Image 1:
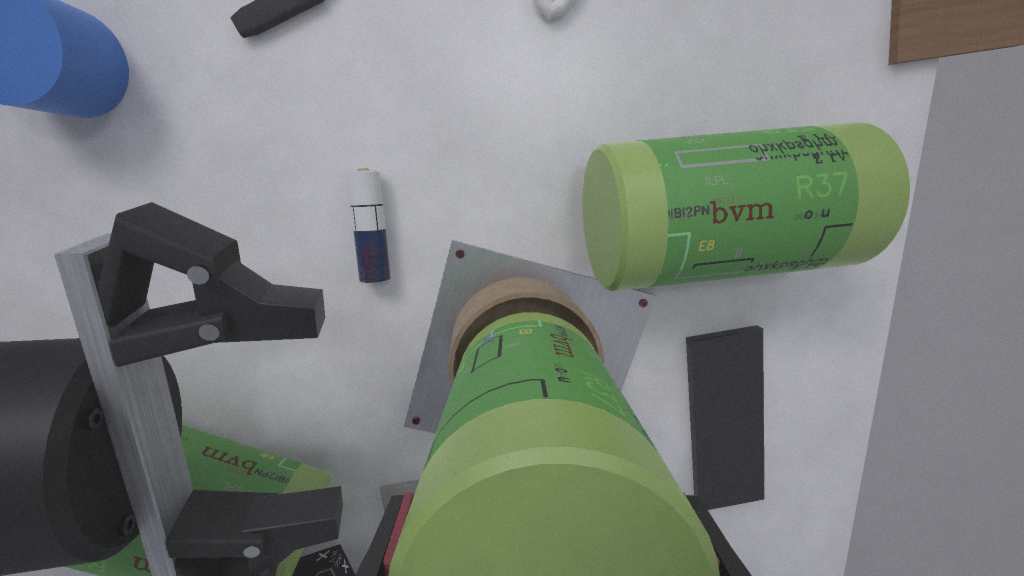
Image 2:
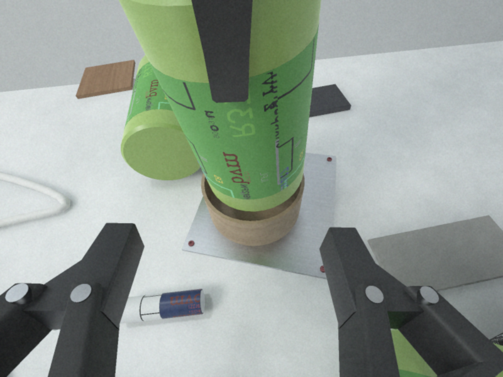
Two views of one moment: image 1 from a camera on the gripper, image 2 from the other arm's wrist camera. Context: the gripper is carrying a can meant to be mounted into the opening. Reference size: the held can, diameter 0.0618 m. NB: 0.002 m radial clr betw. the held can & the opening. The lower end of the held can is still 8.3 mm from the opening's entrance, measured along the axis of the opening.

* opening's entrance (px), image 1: (527, 368)
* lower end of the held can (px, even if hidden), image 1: (529, 381)
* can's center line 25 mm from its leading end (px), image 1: (532, 406)
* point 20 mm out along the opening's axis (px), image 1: (533, 388)
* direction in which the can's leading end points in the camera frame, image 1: [0.00, -0.16, 0.99]
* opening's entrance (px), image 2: (252, 178)
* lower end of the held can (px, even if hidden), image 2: (255, 170)
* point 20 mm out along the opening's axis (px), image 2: (250, 158)
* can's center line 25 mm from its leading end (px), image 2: (250, 145)
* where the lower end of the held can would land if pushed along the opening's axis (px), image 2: (255, 177)
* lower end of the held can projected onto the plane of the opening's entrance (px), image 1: (527, 373)
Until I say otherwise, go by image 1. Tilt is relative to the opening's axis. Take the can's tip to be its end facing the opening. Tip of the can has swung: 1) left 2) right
2
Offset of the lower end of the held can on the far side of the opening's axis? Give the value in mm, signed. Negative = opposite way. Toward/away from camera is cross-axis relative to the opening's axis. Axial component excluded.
2
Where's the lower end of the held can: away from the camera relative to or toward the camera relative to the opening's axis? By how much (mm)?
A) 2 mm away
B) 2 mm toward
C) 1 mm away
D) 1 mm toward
A
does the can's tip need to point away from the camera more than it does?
no
